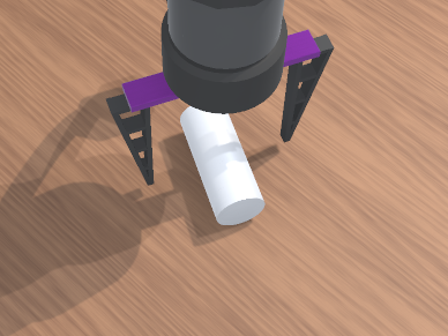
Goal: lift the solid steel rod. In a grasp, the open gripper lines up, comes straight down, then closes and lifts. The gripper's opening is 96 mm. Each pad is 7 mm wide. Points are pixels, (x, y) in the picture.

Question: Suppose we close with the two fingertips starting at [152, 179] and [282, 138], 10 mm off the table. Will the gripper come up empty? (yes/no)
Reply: no
